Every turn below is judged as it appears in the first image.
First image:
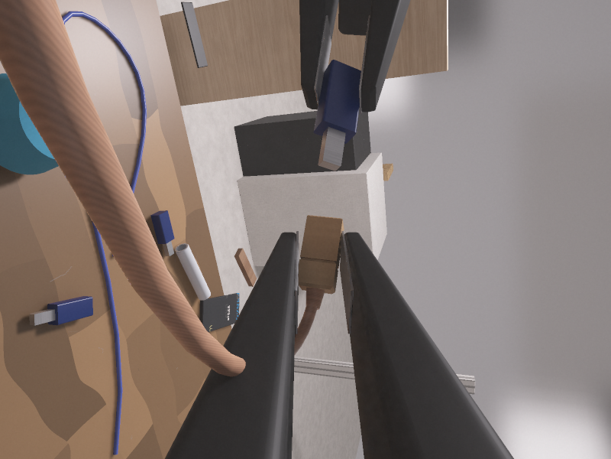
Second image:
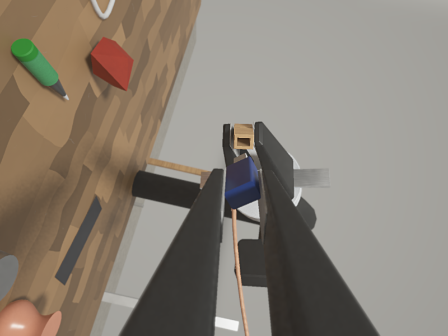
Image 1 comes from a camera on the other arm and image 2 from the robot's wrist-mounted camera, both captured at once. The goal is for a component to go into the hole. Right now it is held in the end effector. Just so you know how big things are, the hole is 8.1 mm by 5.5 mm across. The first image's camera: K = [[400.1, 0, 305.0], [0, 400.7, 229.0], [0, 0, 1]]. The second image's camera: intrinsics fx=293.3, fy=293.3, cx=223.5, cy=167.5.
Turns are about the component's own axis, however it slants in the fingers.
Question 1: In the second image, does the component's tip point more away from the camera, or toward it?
Away
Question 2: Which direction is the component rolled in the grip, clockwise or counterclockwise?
Clockwise
